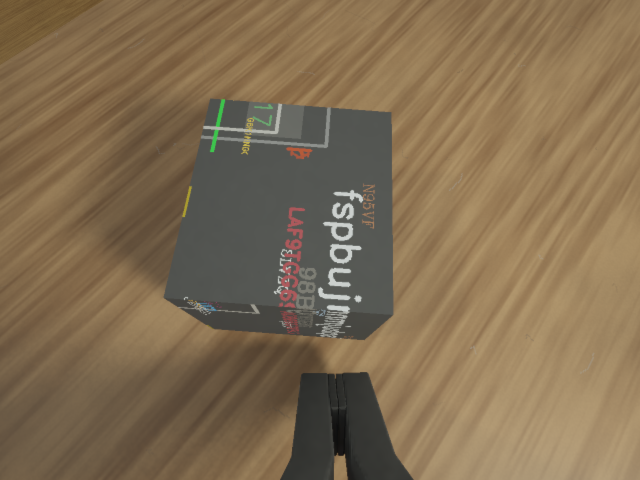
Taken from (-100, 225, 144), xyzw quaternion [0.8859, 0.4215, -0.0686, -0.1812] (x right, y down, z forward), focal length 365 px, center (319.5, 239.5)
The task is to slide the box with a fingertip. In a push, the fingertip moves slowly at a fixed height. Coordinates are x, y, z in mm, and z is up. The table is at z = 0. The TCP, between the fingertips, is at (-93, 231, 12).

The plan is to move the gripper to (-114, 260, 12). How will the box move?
It slides, and turns counterclockwise by about 20° (seen from above).
